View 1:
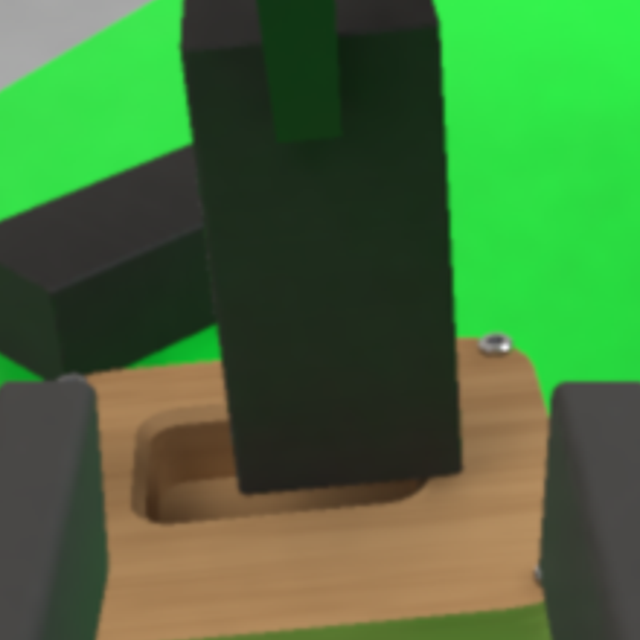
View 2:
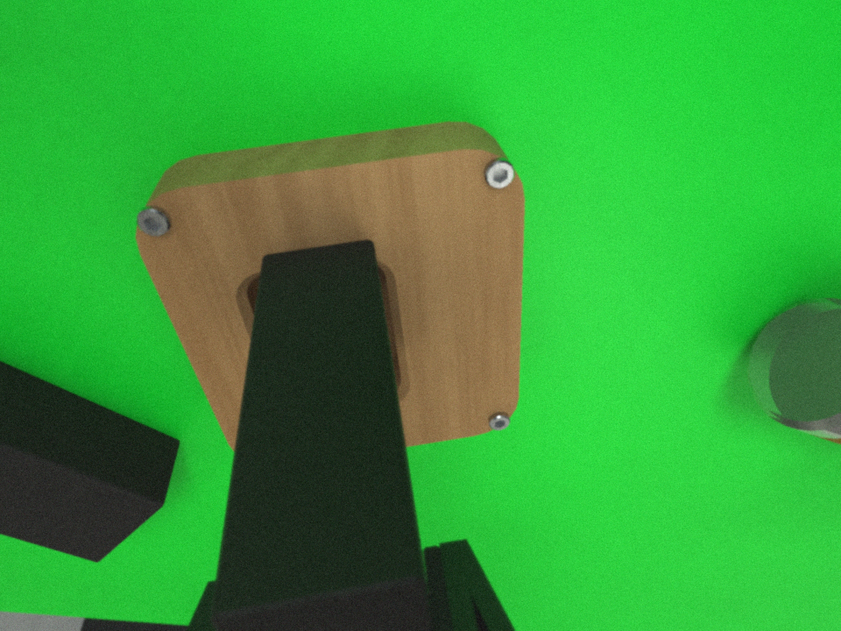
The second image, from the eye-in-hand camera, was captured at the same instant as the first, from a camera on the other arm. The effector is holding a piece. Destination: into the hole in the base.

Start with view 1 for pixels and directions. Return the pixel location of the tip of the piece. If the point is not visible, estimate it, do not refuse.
(347, 447)
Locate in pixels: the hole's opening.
(277, 453)
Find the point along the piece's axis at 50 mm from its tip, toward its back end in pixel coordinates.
(319, 149)
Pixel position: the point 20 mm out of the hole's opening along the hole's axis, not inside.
(264, 341)
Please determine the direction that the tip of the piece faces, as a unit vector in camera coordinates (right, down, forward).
[0.08, 0.84, 0.54]
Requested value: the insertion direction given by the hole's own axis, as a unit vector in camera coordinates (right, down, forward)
[0.09, 0.84, 0.53]
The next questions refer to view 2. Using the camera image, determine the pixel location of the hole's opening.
(330, 347)
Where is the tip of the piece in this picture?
(332, 312)
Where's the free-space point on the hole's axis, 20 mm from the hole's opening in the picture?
(331, 411)
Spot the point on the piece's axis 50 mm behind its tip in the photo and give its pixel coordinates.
(339, 514)
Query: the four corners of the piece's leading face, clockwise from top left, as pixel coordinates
(263, 255), (371, 239), (390, 360), (300, 374)
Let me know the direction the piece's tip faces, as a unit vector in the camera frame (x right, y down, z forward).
[-0.14, -0.61, 0.78]
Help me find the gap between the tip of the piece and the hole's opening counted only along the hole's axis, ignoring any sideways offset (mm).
1.5 mm
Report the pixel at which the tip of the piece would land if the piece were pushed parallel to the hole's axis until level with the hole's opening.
(332, 308)
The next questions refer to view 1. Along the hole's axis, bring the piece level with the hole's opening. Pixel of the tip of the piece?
(347, 455)
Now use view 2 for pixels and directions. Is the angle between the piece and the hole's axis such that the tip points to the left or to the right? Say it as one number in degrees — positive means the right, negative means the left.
-1
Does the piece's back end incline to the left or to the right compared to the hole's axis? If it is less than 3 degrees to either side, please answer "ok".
ok
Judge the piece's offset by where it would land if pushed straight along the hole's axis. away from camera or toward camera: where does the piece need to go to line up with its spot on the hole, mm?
away from camera, 11.2 mm
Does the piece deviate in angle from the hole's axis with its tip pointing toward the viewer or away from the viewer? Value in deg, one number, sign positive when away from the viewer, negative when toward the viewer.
0
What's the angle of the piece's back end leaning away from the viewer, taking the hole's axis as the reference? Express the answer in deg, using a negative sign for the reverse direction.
0
